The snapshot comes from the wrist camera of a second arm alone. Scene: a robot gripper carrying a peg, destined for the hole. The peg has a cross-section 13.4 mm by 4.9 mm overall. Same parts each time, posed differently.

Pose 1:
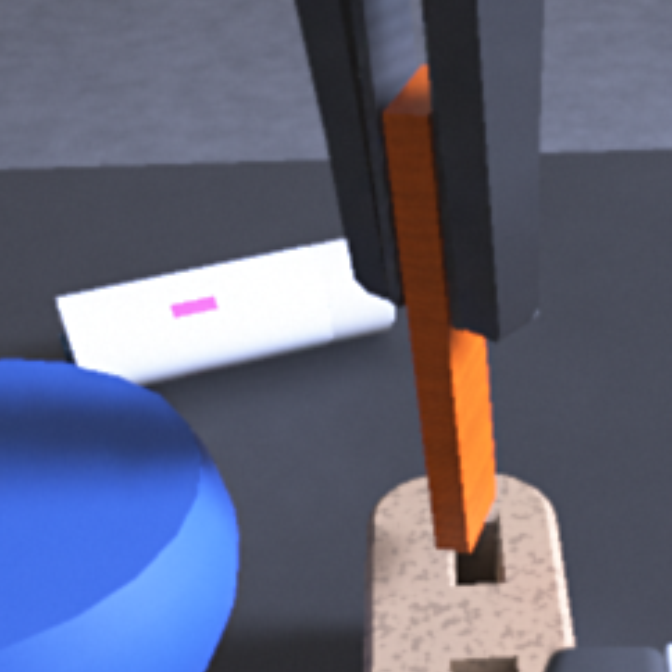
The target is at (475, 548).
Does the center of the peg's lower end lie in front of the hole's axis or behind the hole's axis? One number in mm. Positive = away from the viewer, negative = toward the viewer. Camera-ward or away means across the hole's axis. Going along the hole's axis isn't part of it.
-4.0

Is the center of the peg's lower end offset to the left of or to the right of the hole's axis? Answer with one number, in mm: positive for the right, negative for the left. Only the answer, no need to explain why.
-1.1

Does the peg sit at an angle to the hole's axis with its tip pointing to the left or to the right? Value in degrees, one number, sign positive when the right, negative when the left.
2

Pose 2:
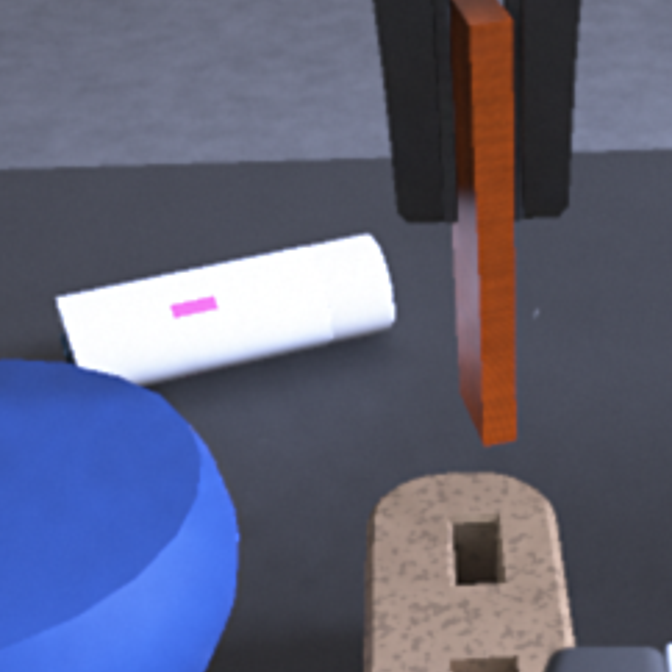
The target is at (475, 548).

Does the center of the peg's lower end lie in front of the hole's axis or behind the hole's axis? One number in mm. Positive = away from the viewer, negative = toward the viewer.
17.5

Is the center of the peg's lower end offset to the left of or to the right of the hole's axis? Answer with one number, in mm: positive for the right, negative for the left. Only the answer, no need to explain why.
2.6

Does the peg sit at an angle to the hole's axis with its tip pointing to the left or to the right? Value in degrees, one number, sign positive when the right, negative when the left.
0

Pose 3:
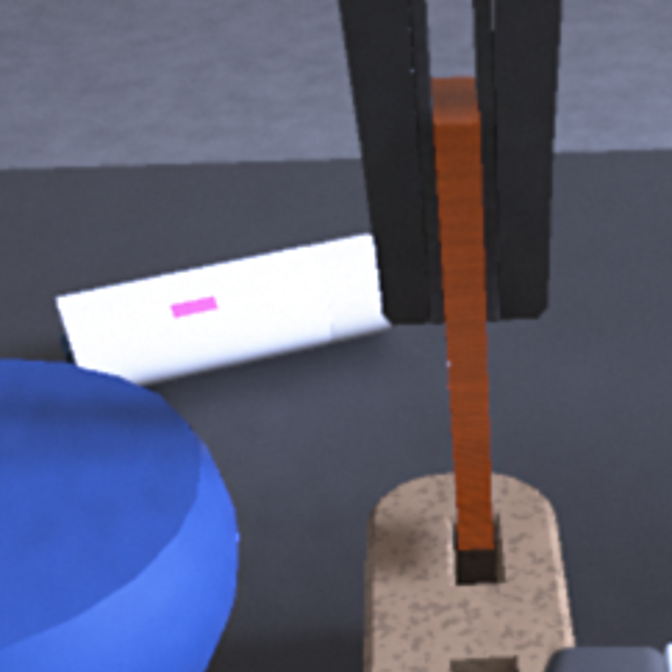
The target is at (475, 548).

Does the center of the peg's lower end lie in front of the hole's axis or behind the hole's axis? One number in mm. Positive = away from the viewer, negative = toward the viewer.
0.0

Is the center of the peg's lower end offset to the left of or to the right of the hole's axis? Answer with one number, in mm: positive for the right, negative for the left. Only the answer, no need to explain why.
0.0

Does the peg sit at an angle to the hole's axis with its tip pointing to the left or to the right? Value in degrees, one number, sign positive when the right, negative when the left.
0

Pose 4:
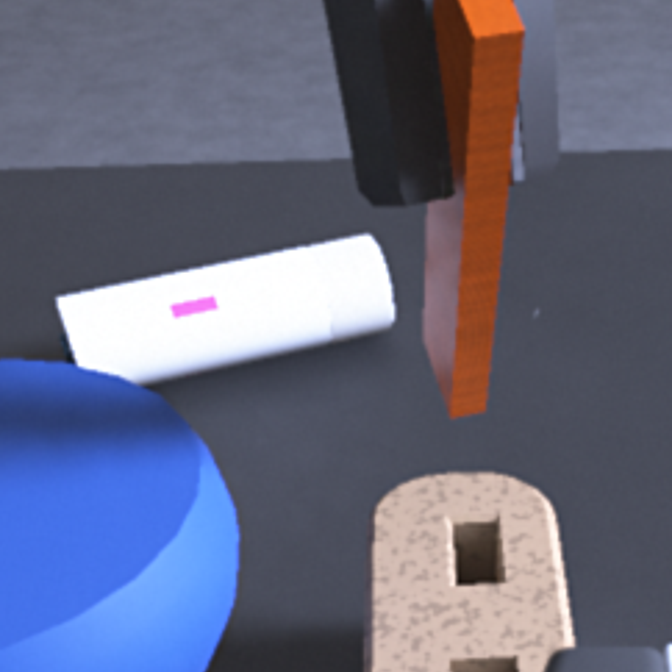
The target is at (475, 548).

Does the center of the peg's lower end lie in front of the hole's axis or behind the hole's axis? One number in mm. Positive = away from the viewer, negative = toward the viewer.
6.7

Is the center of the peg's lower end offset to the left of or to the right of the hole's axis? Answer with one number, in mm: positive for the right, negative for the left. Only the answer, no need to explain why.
-1.8

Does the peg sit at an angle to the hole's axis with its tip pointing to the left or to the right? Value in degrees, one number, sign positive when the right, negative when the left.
-5

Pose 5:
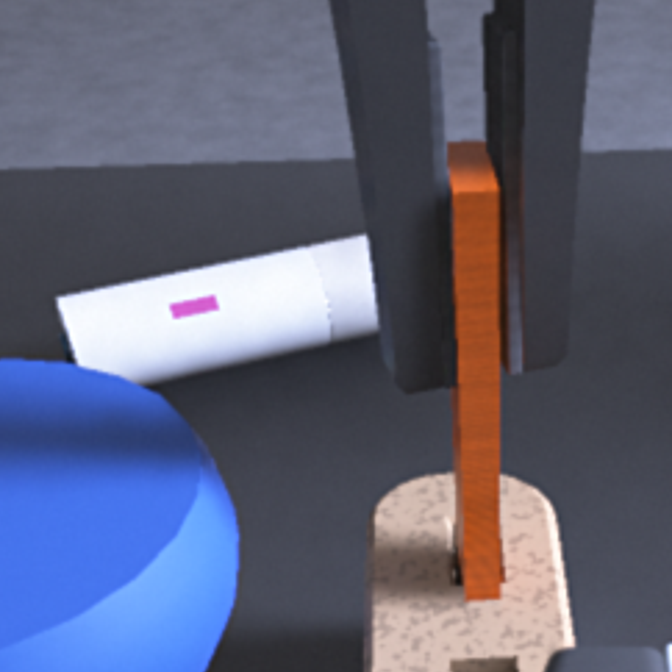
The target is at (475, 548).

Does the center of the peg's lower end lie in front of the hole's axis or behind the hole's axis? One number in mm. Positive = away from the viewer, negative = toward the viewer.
-5.3

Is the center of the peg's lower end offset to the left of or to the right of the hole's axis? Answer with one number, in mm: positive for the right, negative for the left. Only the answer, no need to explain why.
0.3

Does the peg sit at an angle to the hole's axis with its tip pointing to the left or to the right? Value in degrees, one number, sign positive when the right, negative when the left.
-1

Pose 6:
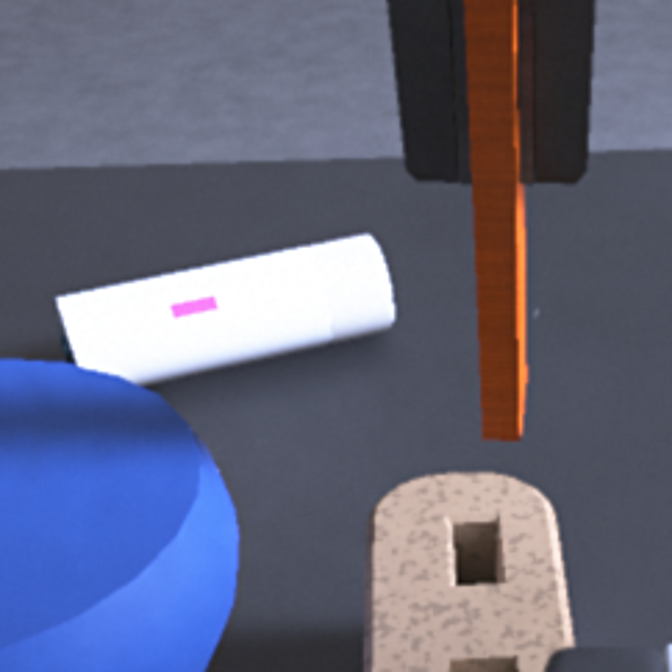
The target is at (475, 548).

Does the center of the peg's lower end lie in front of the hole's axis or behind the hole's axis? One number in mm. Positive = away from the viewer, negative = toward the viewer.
0.1

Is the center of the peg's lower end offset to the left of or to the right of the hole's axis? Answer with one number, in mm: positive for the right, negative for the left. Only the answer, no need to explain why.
4.7

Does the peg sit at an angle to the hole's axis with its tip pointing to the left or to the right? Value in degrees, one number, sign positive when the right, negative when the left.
0

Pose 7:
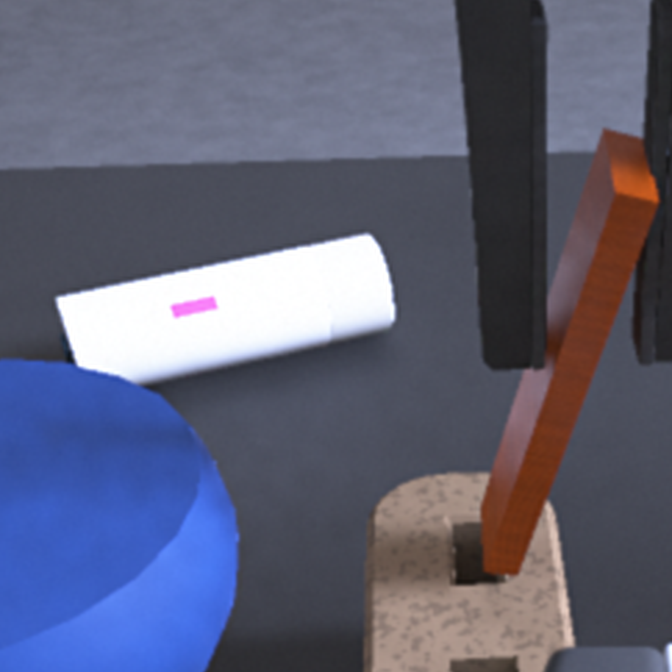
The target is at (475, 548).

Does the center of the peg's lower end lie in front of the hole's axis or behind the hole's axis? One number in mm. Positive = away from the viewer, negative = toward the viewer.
-2.6

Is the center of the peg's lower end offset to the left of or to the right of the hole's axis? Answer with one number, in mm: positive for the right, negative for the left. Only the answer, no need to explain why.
3.4

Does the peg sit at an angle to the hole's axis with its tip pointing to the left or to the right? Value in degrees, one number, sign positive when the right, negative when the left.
-16

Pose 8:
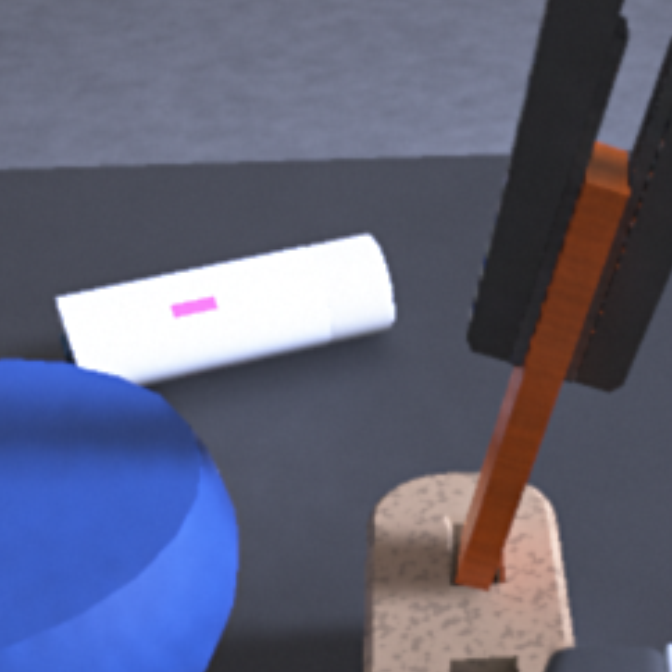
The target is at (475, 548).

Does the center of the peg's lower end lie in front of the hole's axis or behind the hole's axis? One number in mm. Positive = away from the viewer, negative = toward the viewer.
-4.0

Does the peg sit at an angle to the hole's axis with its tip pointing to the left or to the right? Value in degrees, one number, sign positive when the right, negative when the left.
-17
